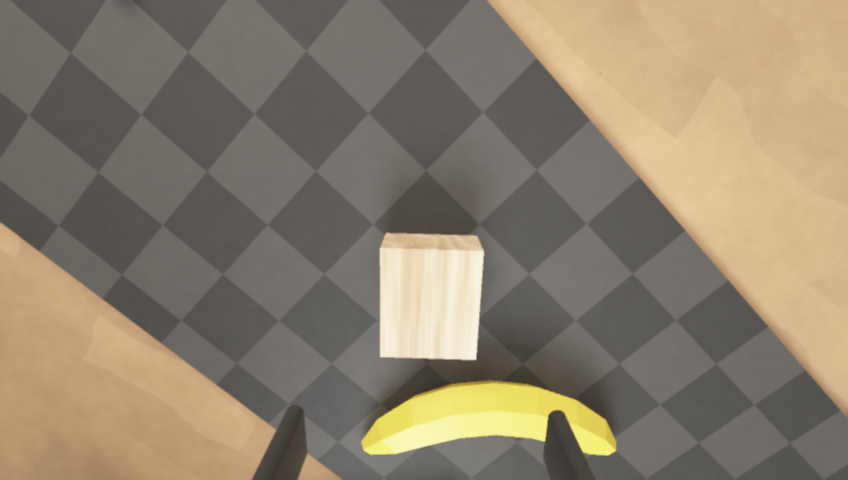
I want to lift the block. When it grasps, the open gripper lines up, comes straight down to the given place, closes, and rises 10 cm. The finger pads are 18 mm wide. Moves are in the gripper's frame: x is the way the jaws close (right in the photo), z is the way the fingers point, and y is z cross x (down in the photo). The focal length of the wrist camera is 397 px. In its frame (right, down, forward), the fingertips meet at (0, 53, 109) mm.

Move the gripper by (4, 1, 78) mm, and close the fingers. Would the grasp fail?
Yes.

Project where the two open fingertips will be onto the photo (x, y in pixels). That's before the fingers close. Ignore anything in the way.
(364, 308) and (504, 311)

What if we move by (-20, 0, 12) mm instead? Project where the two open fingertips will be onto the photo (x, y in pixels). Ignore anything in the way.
(254, 398) and (468, 402)

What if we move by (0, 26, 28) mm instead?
(334, 433) and (515, 436)
